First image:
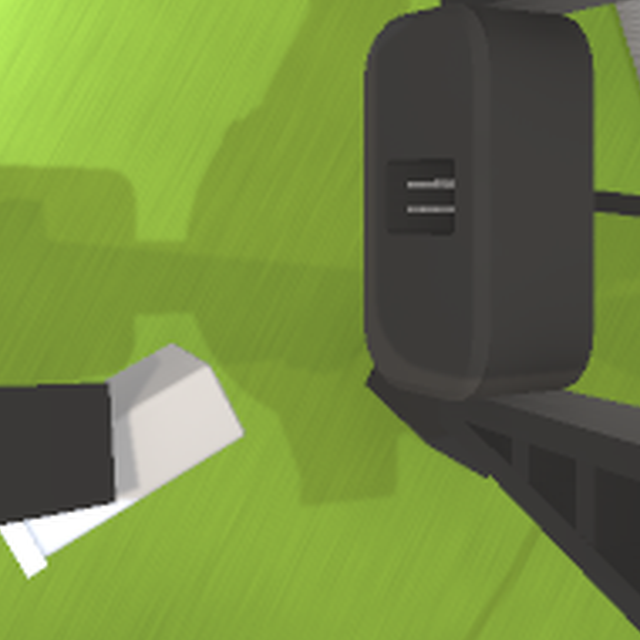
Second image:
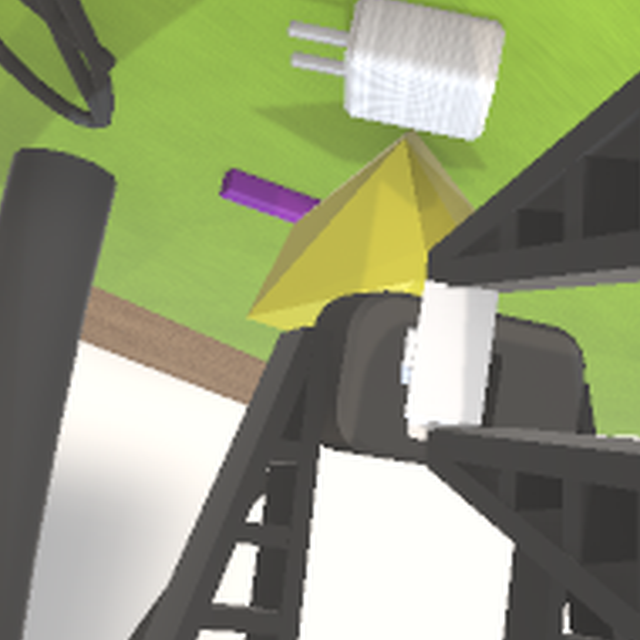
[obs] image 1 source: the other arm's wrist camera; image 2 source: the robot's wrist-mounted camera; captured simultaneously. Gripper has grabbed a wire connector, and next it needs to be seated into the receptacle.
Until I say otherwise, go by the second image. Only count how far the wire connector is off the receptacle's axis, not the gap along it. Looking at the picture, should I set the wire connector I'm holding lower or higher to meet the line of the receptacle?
lower
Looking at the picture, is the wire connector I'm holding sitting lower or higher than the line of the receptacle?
higher
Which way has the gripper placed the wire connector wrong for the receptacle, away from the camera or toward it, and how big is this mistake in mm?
Toward the camera, 19.8 mm.
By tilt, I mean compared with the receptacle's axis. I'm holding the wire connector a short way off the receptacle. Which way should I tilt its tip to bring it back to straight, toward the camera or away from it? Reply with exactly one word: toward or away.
toward
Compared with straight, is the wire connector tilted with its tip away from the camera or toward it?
It's tilted with its tip away from the camera.
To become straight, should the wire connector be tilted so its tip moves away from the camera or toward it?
It should be tilted so its tip moves toward the camera.
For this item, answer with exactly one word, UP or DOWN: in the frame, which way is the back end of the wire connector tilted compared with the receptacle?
UP
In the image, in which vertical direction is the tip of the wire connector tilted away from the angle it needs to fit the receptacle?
Down
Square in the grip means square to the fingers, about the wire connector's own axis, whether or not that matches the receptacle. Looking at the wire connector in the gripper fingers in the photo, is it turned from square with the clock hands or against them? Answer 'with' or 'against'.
with
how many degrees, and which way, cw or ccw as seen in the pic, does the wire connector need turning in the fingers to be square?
8° ccw
